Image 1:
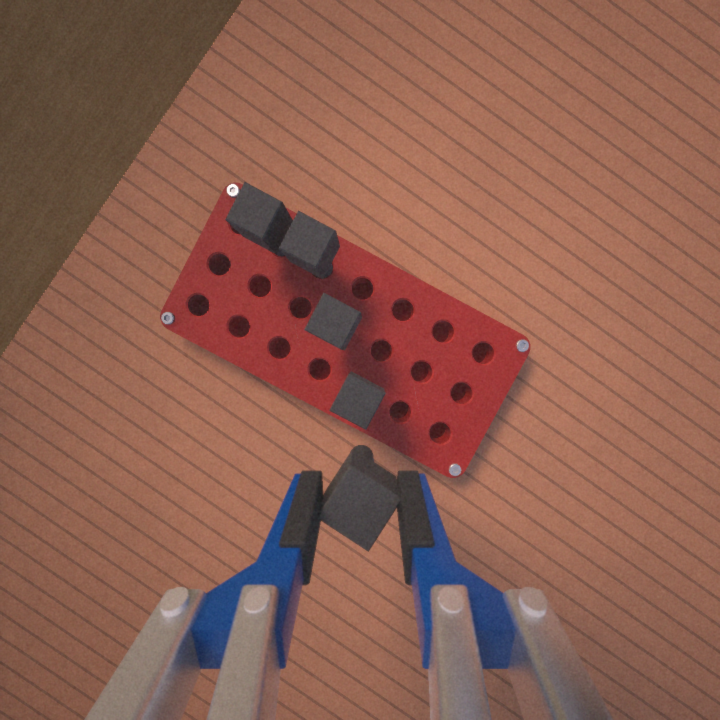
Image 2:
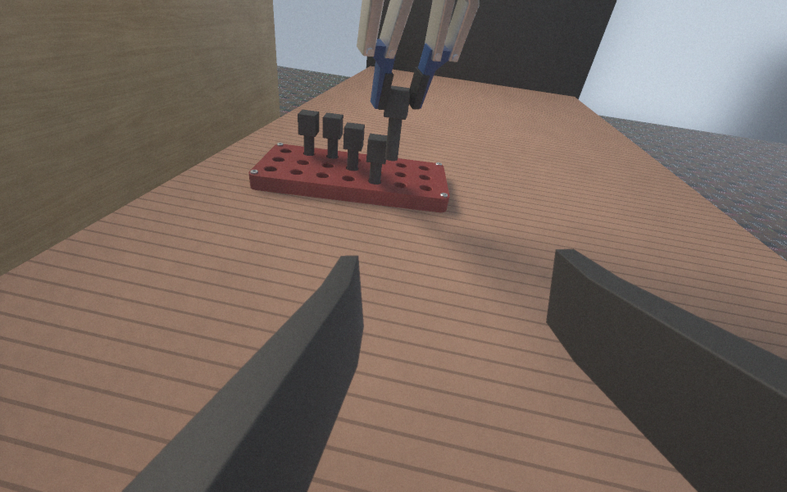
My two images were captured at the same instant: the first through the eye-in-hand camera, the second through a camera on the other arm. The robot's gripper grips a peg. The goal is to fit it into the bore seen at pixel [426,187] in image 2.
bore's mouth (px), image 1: (440, 433)
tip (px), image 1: (361, 457)
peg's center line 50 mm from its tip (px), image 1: (359, 502)
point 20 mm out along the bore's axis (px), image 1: (449, 443)
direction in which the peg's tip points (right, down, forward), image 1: [-0.01, 0.02, 1.00]
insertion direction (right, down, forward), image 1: [0.00, -0.03, 1.00]
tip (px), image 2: (391, 158)
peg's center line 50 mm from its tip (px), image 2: (398, 94)
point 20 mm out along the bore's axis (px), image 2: (429, 167)
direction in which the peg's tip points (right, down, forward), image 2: [-0.10, 0.85, 0.52]
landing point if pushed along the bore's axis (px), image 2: (387, 193)
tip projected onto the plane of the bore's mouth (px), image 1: (362, 438)
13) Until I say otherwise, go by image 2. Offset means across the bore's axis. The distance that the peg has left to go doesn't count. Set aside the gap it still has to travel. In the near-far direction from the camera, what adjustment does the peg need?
Move it farther from the camera.
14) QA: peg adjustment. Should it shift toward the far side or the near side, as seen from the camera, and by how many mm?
Far side, 24 mm
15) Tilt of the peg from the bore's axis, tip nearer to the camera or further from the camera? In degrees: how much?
nearer, 2.8°
